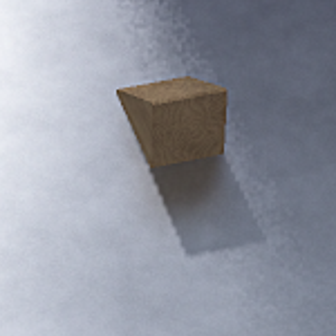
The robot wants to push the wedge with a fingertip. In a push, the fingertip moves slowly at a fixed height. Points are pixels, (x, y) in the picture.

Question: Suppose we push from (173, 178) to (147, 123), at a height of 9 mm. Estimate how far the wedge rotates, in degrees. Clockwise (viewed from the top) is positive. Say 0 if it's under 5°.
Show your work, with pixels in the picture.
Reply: In the picture, it goes mostly up.
The center of mass is at (175, 112). Projected to the push's height, it's at (175, 118).
The push's line passes left of the center of mass.
Pushing up, left of the center of mass, turns it clockwise.
Answer: 28
